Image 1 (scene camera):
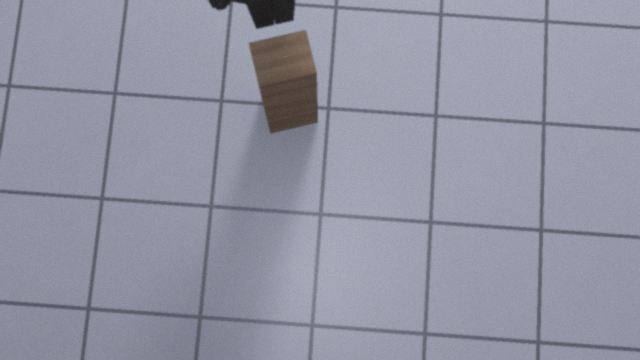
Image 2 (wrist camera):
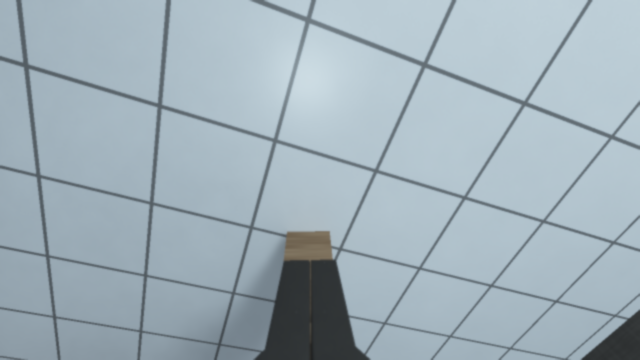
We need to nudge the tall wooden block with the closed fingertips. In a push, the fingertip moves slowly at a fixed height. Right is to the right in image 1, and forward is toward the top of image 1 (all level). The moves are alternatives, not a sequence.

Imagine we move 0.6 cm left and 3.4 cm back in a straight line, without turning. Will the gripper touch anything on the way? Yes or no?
Yes

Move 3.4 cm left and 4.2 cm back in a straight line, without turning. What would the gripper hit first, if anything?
The tall wooden block

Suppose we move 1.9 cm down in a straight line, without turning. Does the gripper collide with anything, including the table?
No.

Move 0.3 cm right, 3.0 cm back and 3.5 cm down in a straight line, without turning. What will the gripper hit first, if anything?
The tall wooden block
